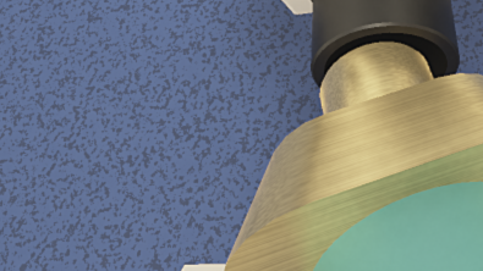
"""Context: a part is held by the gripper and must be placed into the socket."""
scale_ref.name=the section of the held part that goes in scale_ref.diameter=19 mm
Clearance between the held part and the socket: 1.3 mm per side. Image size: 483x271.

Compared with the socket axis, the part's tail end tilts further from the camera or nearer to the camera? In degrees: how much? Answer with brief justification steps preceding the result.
If it were straight, the part would be seen about 58° from end-on
It's seen about 48° from end-on
Its tail end leans 58 - 48 = 10° nearer to the camera, so its leading end points further from the camera
=> 10° nearer

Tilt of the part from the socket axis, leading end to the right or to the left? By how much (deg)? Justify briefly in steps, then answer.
Leading end at [374, 81]
30 mm back along its center line: [423, 239]
If it were straight, that would be at [383, 265]
The difference has a component of 41.3 px to the right
At about 7.27 px/mm, that's 41.3 / 7.27 = 5.7 mm
Its tail end leans asin(5.7 / 30) = 11° that way, so its leading end points to the left
=> 11° left

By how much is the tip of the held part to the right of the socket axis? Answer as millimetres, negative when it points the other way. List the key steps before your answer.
Leading end at [374, 81], socket at [386, 69]
Gap along the axis ≈ 3.1 mm
Pushed straight in, it lands at [373, 66]
Its miss has a component of 12.4 px to the left
Scale that way ≈ 5.74 px/mm
Offset = 12.4 / 5.74 = 2.2 mm
=> -2.2

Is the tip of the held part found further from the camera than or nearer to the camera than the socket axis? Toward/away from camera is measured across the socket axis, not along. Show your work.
Leading end at [374, 81], socket at [386, 69]
Gap along the axis ≈ 3.1 mm
Pushed straight in, it lands at [373, 66]
Its miss has a component of 4.4 px nearer to the camera
Scale that way ≈ 3.2 px/mm
Offset = 4.4 / 3.2 = 1.4 mm
=> nearer

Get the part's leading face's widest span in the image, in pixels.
106

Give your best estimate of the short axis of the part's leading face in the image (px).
71

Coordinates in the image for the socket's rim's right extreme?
[447, 64]

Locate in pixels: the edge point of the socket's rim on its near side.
[384, 32]

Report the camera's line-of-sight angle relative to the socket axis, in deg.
57

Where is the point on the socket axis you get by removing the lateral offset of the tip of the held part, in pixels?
[387, 84]
